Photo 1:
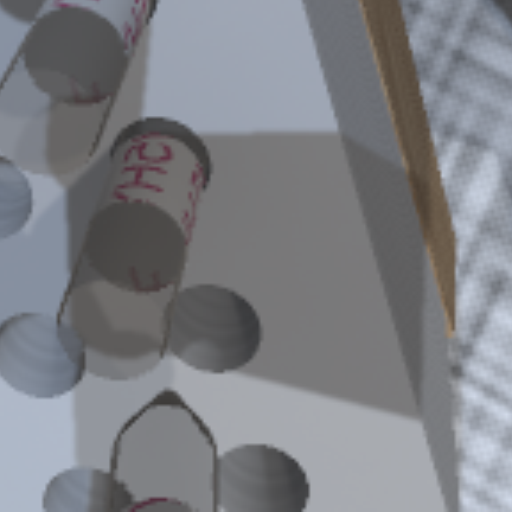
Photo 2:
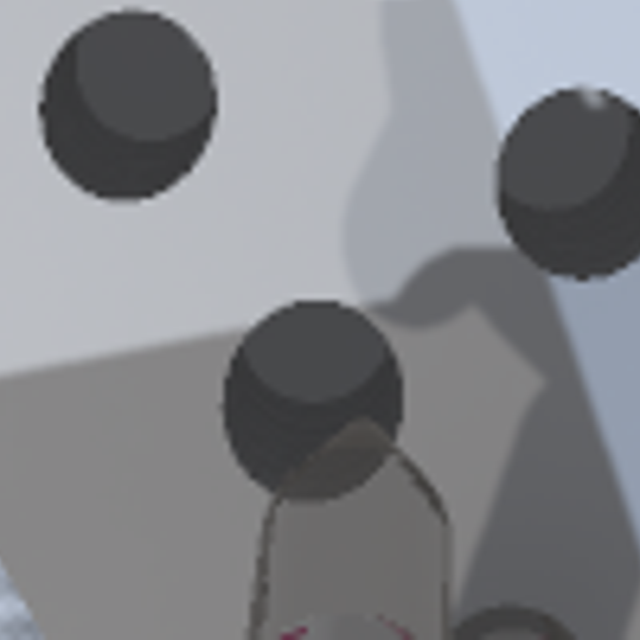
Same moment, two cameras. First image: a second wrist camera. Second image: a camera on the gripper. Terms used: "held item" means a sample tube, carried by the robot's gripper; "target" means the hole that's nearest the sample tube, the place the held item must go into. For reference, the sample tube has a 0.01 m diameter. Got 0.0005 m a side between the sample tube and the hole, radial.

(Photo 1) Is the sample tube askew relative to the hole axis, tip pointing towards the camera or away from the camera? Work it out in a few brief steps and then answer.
If it were straight, the sample tube would be seen about 44° from end-on
It's seen about 31° from end-on
Its rear end leans 44 - 31 = 13° towards the camera, so its tip points away from the camera
Final answer: Away
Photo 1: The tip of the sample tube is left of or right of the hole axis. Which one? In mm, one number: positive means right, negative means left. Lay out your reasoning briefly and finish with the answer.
Tip at (168, 402), hole at (211, 329)
Gap along the axis ≈ 10.7 mm
Pushed straight in, it lands at (184, 324)
Its miss has a component of 27.2 px left
Scale that way ≈ 9.14 px/mm
Offset = 27.2 / 9.14 = 3.0 mm
Final answer: -3.0
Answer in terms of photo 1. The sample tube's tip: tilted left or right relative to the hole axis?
Left
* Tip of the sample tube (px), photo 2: (363, 441)
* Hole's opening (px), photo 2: (313, 400)
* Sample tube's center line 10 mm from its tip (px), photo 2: (355, 556)
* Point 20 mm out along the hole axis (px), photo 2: (309, 518)
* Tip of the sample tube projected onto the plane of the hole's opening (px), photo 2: (360, 384)
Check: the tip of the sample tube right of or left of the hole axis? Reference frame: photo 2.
Right
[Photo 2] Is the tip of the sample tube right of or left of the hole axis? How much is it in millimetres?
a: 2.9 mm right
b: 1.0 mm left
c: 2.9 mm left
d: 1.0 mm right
a
